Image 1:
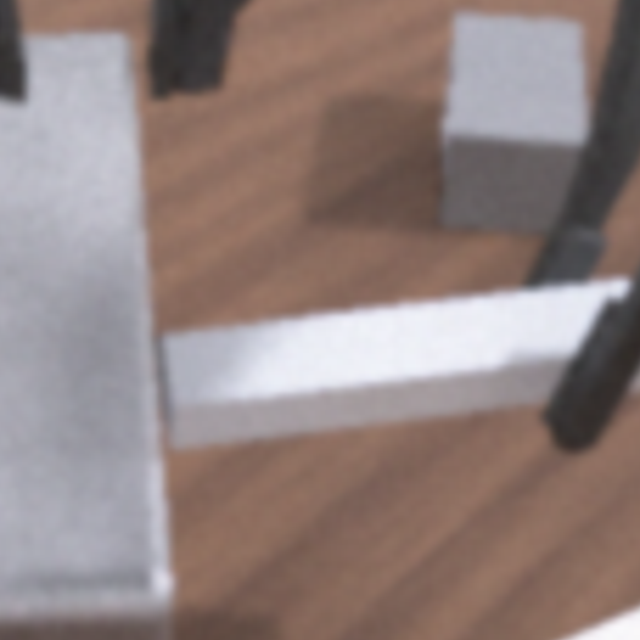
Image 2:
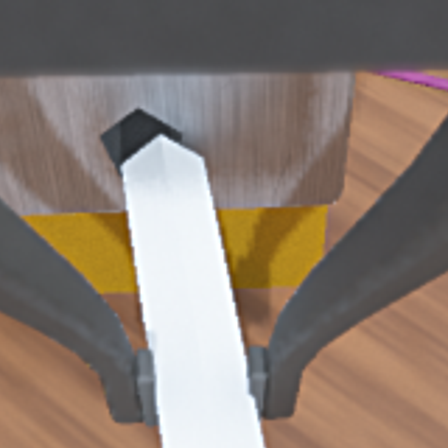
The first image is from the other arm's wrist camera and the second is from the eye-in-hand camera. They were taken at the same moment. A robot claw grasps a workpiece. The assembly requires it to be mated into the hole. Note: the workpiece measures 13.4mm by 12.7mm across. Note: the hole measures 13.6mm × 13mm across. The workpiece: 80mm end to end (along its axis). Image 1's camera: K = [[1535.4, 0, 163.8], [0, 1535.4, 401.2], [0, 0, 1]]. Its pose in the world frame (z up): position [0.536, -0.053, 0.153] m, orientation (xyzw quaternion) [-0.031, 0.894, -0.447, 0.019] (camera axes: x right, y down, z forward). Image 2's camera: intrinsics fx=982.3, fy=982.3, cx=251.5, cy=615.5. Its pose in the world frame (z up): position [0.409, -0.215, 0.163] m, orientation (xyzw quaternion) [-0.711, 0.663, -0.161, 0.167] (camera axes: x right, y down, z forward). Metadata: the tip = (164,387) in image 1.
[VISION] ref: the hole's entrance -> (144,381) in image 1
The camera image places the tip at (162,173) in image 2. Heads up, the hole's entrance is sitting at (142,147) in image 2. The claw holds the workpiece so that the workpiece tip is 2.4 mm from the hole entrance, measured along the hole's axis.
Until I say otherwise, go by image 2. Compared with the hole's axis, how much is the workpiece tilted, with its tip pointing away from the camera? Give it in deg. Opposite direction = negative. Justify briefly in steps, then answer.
If it were straight, the workpiece would be seen about 39° from end-on
It's seen about 37° from end-on
Its tail end leans 39 - 37 = 2° closer to the camera, so its tip points farther from the camera
Answer: +2

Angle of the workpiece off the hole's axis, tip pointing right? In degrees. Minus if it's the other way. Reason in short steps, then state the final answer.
Tip at (162,173)
50 mm back along its center line: (204,404)
If it were straight, that would be at (167,414)
The difference has a component of 37.1 px right
At about 7.04 px/mm, that's 37.1 / 7.04 = 5.3 mm
Its tail end leans asin(5.3 / 50) = 6° that way, so its tip points left
Answer: -6

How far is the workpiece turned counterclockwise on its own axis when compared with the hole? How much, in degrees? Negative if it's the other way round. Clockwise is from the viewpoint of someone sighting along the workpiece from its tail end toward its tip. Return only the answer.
-1

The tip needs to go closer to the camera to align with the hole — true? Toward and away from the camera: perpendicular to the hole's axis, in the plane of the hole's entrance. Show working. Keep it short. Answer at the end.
Image 2: tip at (162,173), hole at (142,147)
Image 1: tip at (164,387), hole at (144,381)
Let g be the gap along the axis, d the offset away from image 2's camera, and s the offset to the right in image 2
s ≈ 3.3 mm
In image 2 it looks 3.8 mm out along the axis: 0.61 g + 0.79 d - 0.01 s = 3.8
In image 1 it looks 2.3 mm out along the axis: 1.0 g - 0.01 d - 0.02 s = 2.3
Solving: g = 2.4 mm, d = 3.0 mm
Answer: yes
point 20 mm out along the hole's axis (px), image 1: (325,375)
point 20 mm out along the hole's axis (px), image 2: (142,234)
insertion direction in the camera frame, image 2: [-0.05, -0.89, 0.45]
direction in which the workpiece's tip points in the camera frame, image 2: [-0.16, -0.87, 0.47]
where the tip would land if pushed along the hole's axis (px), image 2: (162,163)
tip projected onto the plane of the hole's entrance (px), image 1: (143,388)

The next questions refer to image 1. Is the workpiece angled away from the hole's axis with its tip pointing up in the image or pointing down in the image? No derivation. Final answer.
down

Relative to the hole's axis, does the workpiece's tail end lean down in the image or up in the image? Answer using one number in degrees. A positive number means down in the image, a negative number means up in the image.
-5
